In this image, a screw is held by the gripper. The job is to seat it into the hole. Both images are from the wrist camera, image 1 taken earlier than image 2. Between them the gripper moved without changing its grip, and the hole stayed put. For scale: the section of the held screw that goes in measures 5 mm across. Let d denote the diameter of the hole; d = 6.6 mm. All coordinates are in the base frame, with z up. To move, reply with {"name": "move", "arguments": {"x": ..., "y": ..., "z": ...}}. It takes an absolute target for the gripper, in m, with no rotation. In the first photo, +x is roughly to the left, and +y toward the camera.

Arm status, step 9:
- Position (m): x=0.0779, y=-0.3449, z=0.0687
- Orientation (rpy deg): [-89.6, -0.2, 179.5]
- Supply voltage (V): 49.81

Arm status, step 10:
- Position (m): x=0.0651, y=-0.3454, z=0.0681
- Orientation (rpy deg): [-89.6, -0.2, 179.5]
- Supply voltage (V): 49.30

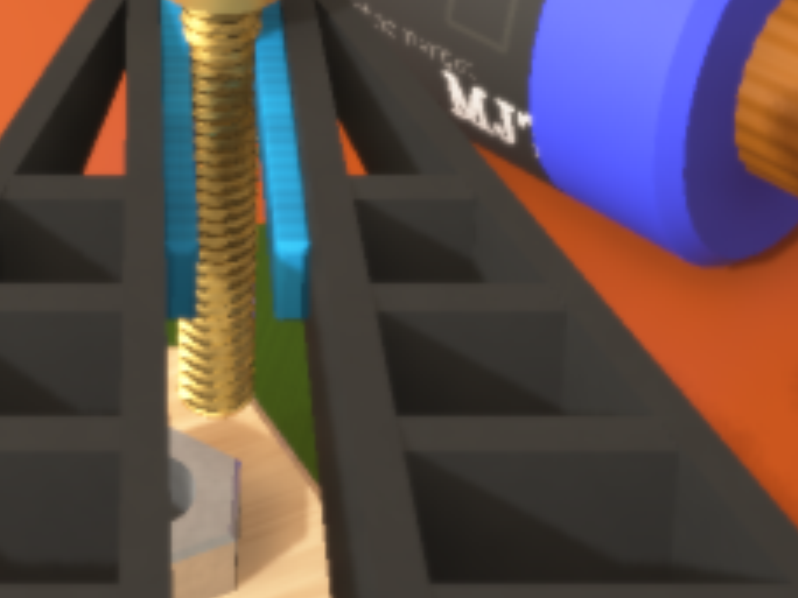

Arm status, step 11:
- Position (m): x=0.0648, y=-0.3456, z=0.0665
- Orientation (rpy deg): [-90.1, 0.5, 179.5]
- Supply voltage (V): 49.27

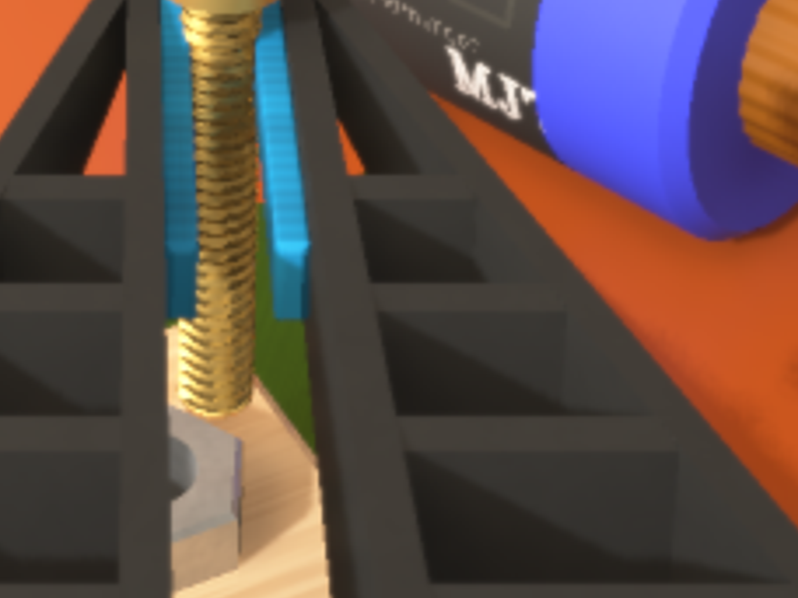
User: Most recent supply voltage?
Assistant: 49.27 V

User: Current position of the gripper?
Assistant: x=0.0648, y=-0.3456, z=0.0665
